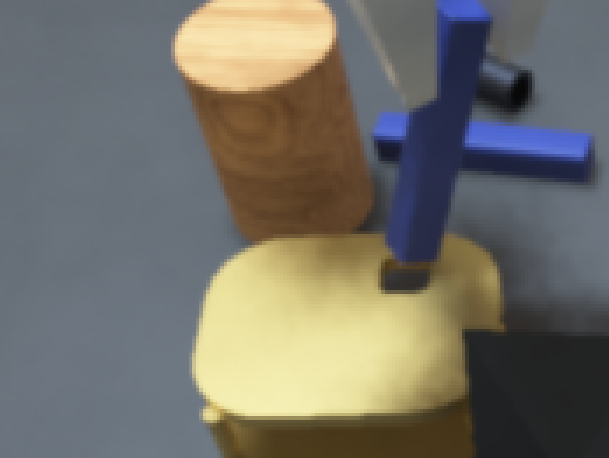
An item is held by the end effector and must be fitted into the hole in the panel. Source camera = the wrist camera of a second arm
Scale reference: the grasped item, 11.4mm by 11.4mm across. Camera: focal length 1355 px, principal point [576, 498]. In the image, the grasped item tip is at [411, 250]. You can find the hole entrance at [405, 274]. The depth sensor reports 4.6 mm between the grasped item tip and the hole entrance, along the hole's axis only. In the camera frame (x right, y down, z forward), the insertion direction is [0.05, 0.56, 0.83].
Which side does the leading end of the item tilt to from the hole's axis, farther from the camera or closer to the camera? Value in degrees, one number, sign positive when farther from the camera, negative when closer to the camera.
-10
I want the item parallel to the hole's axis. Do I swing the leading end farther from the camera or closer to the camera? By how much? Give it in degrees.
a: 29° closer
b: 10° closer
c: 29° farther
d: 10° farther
d
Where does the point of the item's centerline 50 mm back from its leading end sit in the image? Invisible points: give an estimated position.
[450, 65]
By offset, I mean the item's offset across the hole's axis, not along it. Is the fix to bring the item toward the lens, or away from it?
Toward the lens, 3.0 mm.
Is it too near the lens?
No
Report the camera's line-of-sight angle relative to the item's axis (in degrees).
58°
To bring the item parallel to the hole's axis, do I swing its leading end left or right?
right
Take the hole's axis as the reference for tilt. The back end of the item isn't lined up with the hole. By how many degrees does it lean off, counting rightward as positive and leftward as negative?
+20°
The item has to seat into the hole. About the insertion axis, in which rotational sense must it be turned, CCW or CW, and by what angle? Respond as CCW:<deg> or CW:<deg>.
CW:30
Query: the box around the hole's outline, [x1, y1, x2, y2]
[377, 255, 431, 294]
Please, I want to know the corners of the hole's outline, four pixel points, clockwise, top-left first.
[381, 257], [431, 255], [428, 292], [377, 294]
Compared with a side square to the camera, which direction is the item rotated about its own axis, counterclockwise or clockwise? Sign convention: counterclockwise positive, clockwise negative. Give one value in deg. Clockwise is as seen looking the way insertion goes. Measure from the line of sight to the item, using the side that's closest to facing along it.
32
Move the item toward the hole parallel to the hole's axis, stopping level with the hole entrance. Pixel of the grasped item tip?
[414, 263]
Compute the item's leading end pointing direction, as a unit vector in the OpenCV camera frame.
[-0.25, 0.72, 0.64]
